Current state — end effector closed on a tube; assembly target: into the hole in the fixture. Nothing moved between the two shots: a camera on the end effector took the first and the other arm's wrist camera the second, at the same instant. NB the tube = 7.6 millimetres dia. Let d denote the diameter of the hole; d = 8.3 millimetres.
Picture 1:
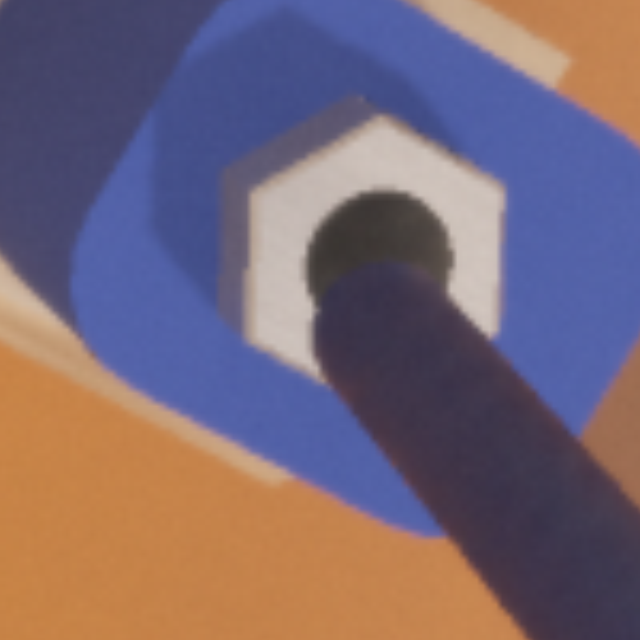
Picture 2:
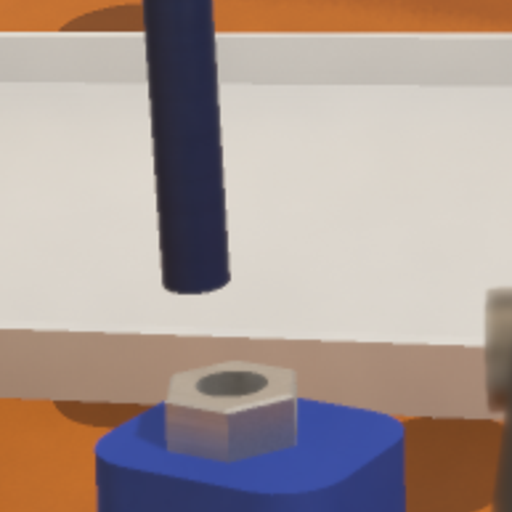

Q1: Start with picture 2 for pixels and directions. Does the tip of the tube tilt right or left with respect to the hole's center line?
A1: right
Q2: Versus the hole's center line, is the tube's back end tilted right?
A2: no
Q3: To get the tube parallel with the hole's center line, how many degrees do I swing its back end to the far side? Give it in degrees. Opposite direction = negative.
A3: 5
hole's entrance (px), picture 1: (379, 264)
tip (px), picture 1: (382, 331)
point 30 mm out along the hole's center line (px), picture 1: (558, 403)
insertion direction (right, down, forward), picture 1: [-0.41, -0.24, 0.88]
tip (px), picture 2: (196, 281)
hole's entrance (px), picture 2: (231, 383)
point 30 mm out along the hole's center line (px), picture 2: (223, 127)
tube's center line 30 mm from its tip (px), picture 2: (179, 25)
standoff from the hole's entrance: 1.24 cm
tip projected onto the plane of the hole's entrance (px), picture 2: (200, 386)
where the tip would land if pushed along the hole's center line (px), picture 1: (315, 276)
